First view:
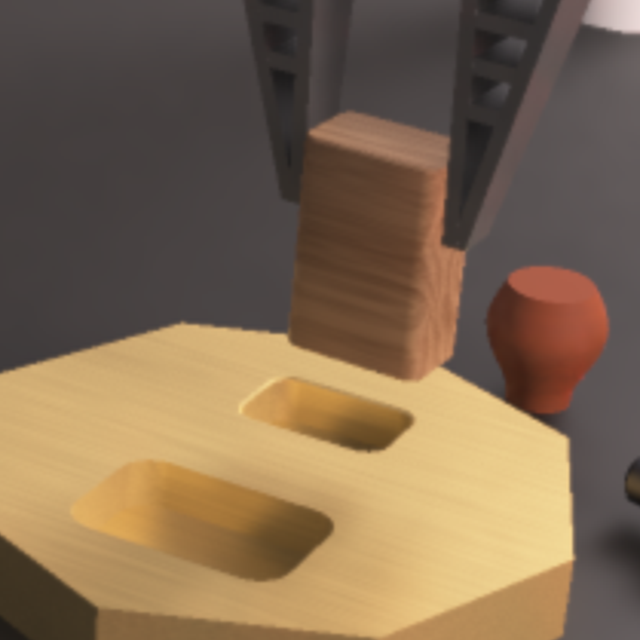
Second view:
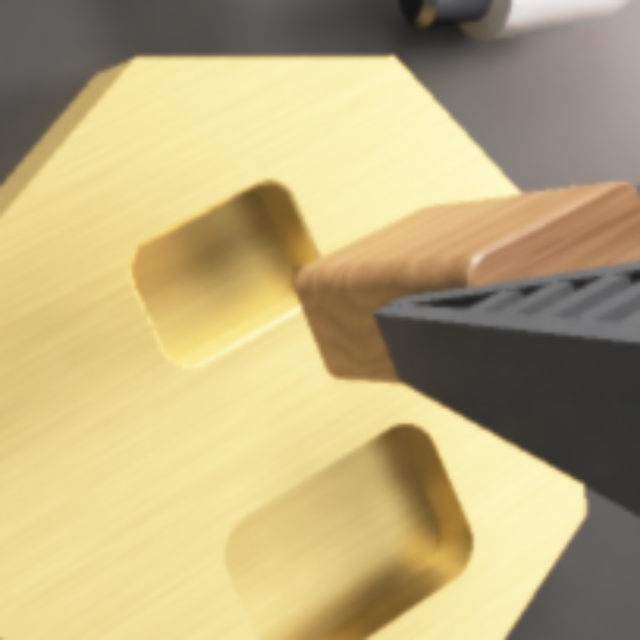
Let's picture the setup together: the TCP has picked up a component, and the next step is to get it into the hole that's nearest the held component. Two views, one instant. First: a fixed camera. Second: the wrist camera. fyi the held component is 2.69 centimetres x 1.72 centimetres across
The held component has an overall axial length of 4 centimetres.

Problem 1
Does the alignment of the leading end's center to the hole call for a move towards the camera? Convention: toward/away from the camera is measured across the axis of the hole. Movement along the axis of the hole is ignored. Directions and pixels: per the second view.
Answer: Yes

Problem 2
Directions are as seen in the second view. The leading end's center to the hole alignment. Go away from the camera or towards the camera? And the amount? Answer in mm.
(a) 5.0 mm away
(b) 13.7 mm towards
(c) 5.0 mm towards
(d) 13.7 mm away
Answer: b

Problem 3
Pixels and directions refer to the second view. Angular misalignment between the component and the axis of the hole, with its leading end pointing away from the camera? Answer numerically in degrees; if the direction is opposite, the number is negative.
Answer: 0

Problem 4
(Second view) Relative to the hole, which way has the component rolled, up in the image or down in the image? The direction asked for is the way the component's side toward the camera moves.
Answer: Up

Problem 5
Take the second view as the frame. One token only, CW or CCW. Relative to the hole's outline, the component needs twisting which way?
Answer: CCW
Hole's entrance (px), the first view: [327, 413]
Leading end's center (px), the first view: [370, 348]
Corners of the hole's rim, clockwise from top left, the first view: [232, 411], [281, 373], [420, 415], [375, 455]
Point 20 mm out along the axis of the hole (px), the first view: [336, 315]
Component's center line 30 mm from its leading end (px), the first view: [386, 192]
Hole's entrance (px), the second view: [230, 272]
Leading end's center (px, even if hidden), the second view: [385, 291]
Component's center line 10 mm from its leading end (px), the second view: [426, 290]
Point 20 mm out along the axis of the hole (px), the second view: [297, 268]
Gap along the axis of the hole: 20.1 mm
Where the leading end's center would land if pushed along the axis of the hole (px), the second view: [311, 294]
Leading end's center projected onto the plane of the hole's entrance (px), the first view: [359, 448]

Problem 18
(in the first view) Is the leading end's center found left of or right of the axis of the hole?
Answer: Right
